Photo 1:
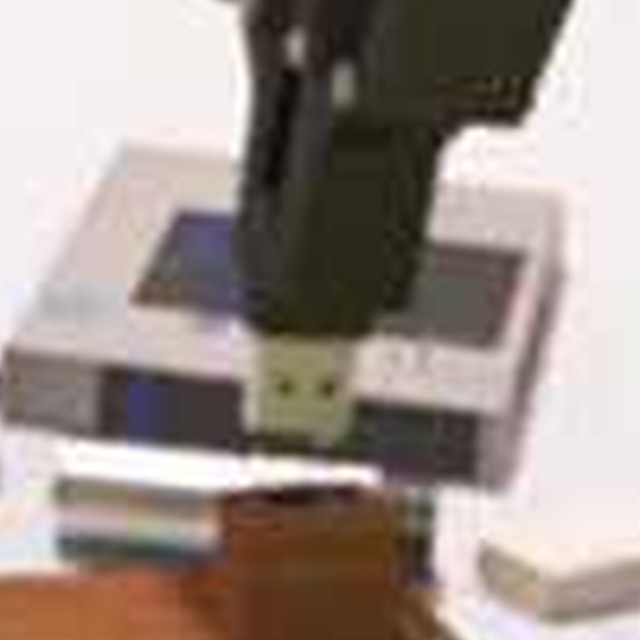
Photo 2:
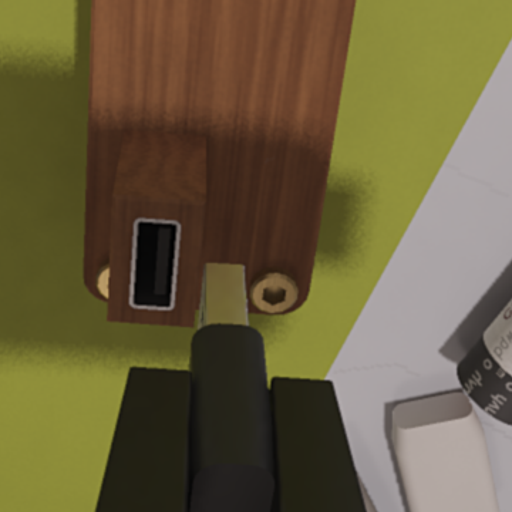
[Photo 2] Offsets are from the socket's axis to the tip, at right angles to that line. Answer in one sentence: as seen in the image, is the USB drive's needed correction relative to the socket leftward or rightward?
Its needed correction is leftward.
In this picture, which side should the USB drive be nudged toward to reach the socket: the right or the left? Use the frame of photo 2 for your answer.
It should be nudged toward the left.
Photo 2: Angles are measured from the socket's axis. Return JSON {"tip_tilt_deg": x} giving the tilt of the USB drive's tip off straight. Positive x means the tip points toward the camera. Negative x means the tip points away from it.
{"tip_tilt_deg": 4.1}
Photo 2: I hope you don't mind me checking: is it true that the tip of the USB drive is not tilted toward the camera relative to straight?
No
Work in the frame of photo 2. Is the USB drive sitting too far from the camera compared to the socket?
Yes
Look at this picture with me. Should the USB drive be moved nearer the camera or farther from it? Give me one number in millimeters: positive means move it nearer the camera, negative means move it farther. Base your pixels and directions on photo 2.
+0.9 mm
